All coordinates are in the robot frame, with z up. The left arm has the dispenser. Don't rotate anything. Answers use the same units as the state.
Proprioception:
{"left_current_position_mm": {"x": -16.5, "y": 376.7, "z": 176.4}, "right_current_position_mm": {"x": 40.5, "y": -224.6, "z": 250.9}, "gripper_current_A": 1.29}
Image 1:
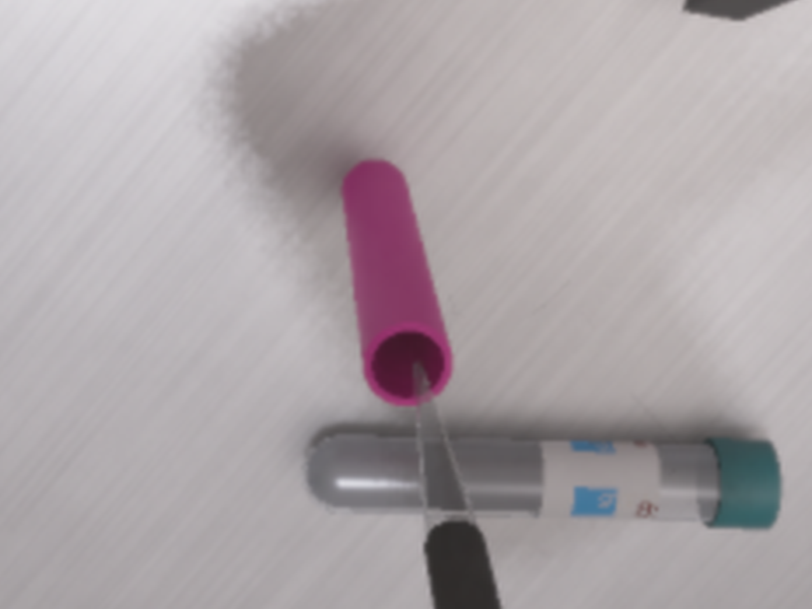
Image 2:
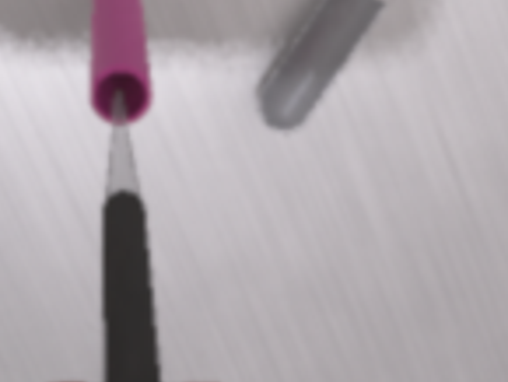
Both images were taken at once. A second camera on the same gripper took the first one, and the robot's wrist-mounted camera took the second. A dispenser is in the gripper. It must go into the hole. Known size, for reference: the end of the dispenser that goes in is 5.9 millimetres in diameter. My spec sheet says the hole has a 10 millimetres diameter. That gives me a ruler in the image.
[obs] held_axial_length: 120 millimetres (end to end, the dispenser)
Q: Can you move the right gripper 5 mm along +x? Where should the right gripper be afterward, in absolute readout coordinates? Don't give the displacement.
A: {"x": 45.5, "y": -224.6, "z": 250.9}
